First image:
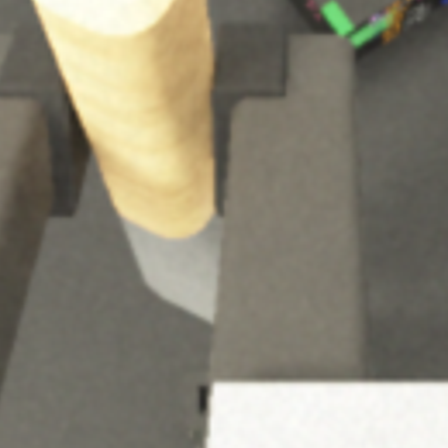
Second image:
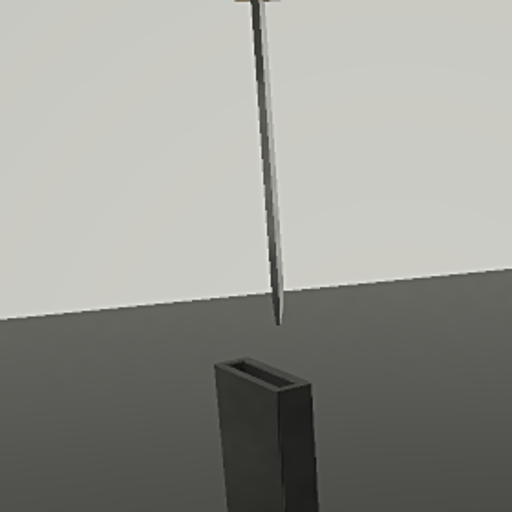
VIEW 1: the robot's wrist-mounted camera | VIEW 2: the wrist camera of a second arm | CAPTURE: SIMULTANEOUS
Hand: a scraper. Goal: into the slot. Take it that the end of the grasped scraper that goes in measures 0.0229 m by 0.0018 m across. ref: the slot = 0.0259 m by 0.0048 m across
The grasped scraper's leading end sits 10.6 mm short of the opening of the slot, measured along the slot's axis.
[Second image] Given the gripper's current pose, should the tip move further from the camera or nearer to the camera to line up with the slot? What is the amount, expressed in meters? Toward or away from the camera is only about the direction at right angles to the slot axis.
0.014 m nearer
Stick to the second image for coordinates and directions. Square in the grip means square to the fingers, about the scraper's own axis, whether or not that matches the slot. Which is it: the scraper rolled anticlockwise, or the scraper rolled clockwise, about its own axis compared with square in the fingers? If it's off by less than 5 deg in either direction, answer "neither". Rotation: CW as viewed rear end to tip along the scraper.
Clockwise
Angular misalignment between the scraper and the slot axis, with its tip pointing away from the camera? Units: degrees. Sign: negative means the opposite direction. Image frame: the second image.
0
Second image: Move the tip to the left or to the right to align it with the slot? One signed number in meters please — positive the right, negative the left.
-0.006
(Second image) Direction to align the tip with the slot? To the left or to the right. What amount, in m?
0.006 m left
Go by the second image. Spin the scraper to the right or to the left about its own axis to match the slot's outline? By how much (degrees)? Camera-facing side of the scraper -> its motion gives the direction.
33 deg right
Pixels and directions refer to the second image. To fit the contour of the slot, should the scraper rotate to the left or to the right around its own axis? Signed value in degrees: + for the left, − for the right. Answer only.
-33
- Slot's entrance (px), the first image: (270, 390)
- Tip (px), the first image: (207, 317)
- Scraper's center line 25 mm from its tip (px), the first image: (198, 281)
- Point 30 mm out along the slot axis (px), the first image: (265, 355)
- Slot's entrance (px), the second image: (261, 373)
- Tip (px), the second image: (279, 316)
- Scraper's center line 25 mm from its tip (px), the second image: (272, 217)
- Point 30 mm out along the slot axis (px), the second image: (251, 251)
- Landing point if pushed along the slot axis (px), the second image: (282, 356)
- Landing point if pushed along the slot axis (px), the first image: (211, 330)
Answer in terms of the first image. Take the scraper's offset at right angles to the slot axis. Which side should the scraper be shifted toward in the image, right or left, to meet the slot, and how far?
Right, 11 mm
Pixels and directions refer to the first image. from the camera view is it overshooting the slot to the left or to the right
to the left
